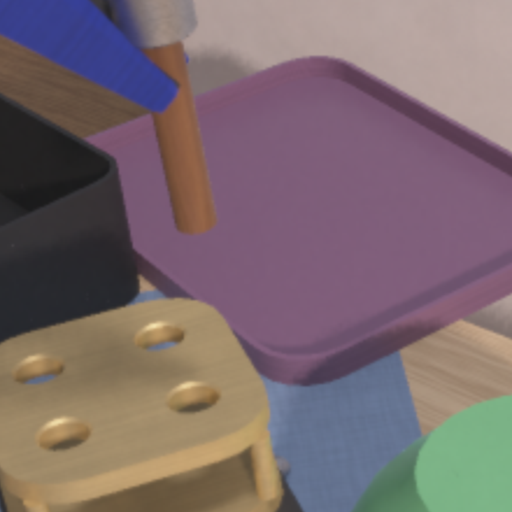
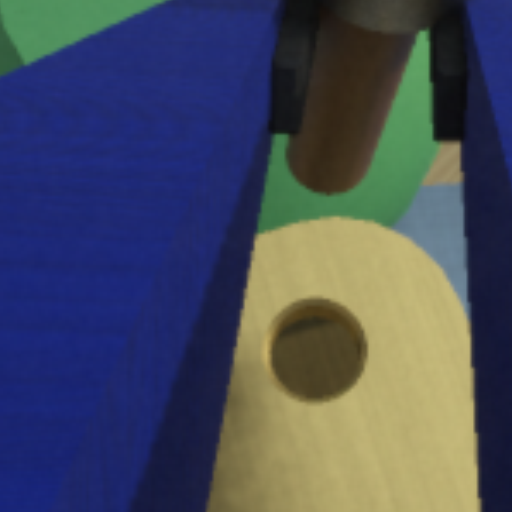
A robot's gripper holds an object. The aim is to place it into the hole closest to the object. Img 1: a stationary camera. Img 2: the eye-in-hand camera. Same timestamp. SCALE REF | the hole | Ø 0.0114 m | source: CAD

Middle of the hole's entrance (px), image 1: (193, 397)
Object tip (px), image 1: (196, 222)
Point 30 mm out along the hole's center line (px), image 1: (171, 282)
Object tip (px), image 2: (328, 153)
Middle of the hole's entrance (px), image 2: (315, 349)
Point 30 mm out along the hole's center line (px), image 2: (321, 270)
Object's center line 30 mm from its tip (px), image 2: (367, 24)
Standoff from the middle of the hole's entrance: 43.8 mm
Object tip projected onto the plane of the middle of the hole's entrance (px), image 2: (318, 288)
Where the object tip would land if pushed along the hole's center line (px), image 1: (226, 394)

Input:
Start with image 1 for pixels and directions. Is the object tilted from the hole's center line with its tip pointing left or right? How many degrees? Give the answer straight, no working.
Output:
Right, 1 degree

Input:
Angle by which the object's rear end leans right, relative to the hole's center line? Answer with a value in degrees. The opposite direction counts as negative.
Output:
-1

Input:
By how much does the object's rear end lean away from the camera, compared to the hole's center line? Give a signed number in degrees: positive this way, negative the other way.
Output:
-5

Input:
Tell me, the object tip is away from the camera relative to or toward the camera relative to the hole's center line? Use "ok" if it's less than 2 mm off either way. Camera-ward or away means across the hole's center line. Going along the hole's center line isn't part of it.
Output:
ok

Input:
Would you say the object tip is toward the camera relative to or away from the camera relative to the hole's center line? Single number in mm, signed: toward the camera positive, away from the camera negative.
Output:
1.5

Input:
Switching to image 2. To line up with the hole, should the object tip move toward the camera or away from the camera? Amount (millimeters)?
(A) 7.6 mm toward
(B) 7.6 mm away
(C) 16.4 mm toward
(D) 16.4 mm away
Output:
A
